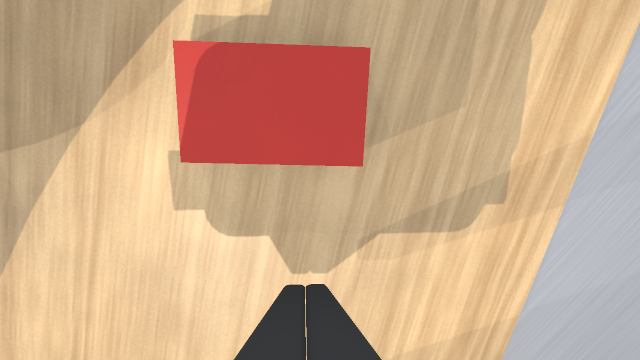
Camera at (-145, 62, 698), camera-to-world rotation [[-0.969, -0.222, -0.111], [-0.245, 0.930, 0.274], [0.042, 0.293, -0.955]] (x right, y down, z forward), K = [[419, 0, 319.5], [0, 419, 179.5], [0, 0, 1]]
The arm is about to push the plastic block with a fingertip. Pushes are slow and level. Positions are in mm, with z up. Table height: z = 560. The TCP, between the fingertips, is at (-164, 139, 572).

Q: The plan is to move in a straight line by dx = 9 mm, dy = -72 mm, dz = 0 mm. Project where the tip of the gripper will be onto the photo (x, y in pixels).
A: (332, 76)

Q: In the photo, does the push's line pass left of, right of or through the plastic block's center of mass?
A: Right of it

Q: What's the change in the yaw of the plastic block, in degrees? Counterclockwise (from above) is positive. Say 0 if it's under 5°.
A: 42
